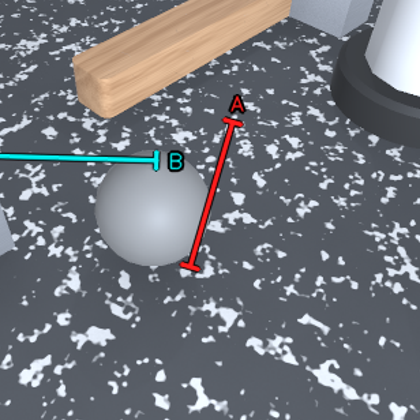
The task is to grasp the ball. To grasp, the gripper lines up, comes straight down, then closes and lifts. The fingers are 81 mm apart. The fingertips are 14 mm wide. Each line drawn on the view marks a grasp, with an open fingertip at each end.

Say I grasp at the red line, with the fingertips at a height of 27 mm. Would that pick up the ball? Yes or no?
No
